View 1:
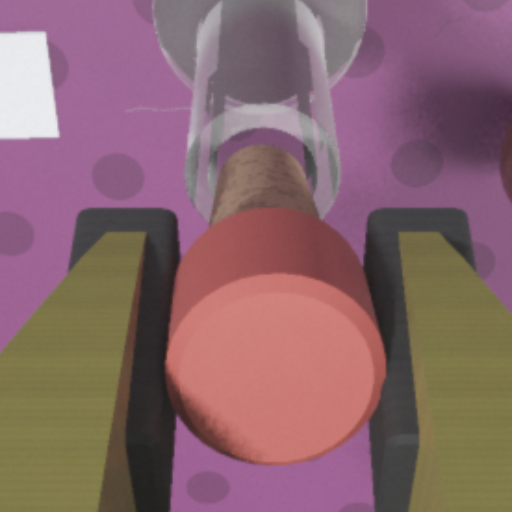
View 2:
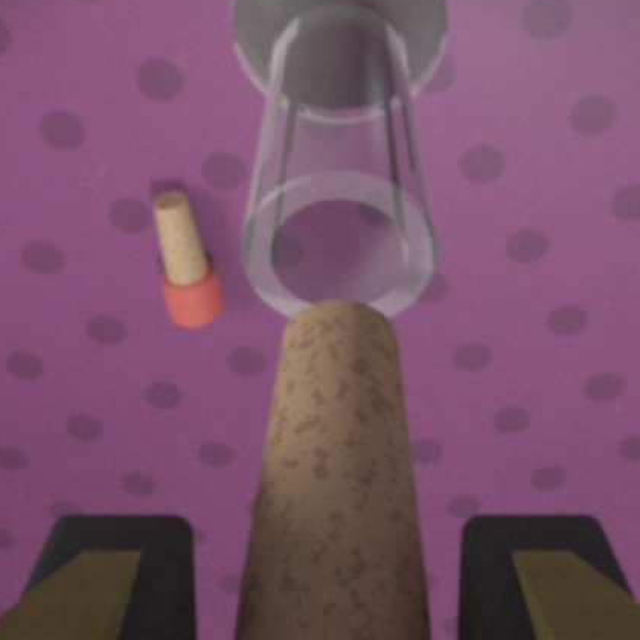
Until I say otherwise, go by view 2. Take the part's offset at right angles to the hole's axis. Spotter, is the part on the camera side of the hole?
No

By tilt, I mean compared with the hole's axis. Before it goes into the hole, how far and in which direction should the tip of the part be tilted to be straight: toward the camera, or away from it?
7° away from the camera
